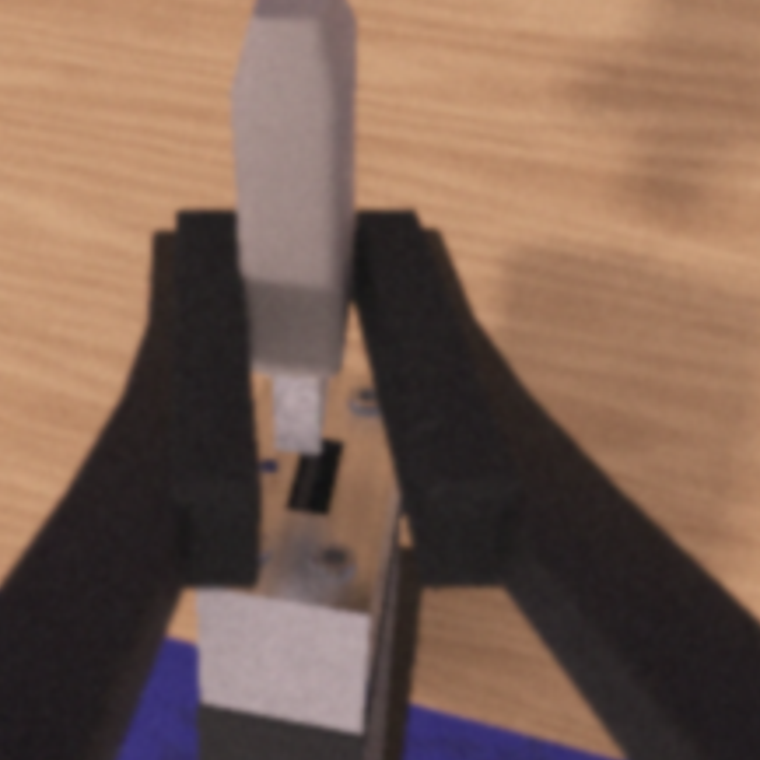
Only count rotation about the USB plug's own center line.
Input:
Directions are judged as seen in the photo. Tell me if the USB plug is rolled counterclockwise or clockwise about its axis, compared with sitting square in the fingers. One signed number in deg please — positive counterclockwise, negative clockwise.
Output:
-11
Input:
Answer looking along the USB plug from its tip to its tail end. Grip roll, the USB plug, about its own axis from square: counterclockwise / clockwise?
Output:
Counterclockwise
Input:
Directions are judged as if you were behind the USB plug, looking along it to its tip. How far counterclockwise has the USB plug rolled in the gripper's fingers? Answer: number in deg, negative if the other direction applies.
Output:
-11
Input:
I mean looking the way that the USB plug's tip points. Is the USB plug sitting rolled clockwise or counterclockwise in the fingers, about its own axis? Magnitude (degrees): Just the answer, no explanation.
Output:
Clockwise, 11°
